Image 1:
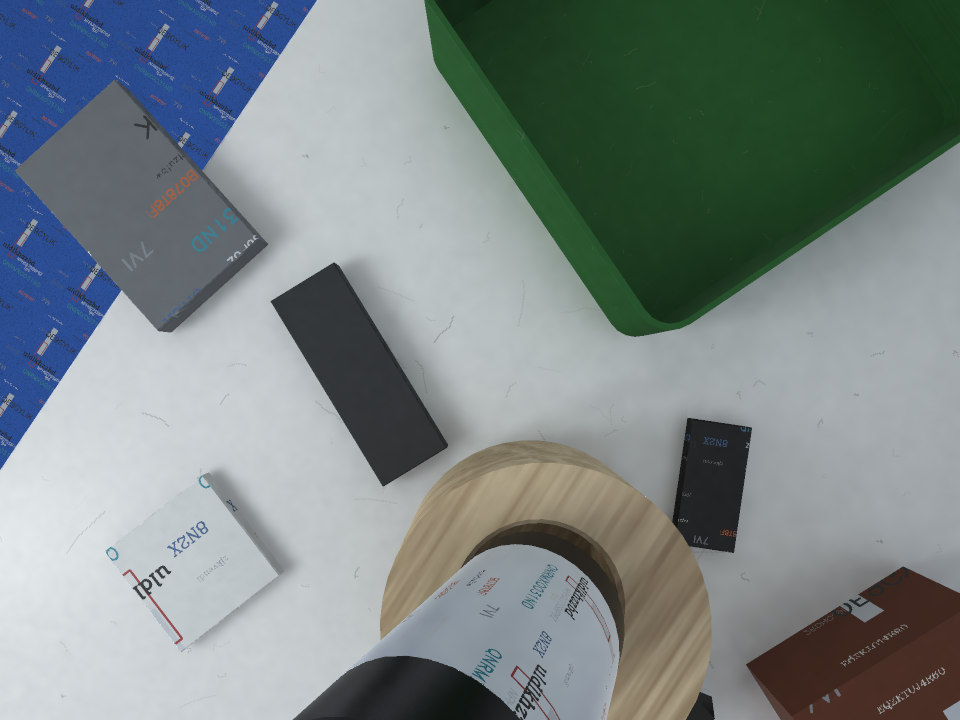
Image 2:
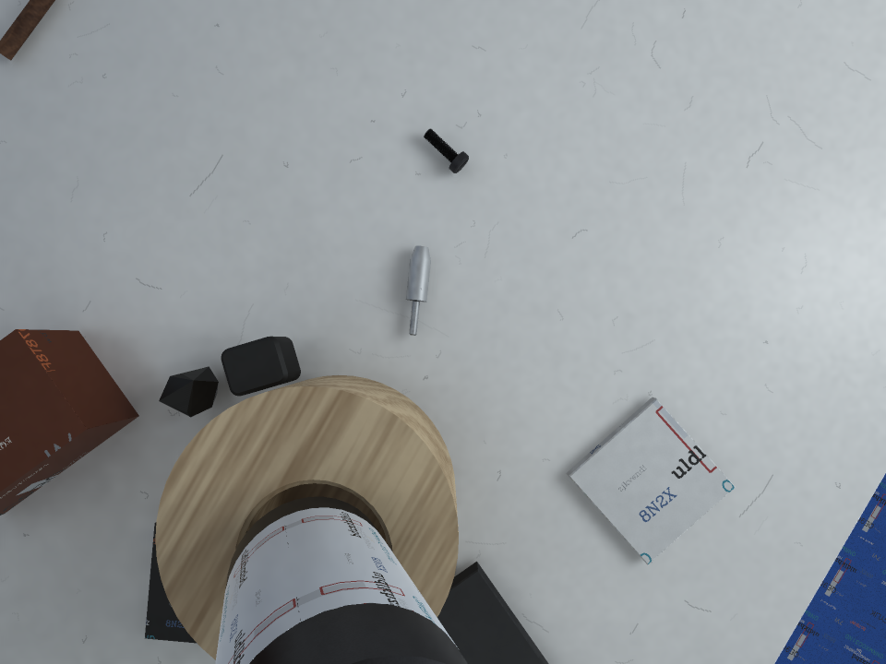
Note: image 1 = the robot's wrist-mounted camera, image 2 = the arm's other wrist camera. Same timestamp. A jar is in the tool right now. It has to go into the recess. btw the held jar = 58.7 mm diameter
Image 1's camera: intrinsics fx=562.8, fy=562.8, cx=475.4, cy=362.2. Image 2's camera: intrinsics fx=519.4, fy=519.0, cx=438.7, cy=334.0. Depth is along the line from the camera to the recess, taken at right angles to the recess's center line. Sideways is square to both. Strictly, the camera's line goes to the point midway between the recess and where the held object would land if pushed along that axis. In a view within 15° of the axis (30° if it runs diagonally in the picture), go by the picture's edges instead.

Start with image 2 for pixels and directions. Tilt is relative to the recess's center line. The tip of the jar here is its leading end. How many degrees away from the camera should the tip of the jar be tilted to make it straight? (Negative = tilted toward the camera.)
-12°

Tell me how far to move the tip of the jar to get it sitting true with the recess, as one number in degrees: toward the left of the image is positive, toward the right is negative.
-16°

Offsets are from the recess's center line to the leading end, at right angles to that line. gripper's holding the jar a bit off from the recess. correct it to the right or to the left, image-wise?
to the left

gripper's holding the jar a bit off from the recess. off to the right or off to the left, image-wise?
to the right

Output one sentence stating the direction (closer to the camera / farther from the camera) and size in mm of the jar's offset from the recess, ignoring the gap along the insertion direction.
The jar is 1 mm farther from the camera.
